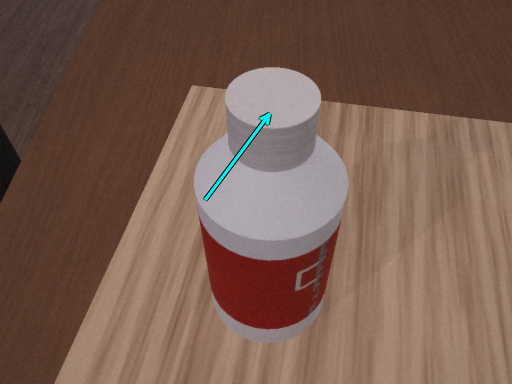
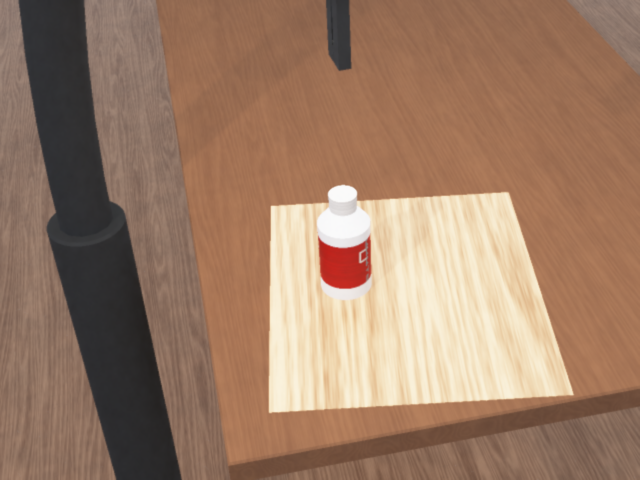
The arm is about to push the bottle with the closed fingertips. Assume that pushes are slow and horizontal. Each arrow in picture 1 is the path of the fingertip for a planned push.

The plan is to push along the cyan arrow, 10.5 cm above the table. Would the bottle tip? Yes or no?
Yes
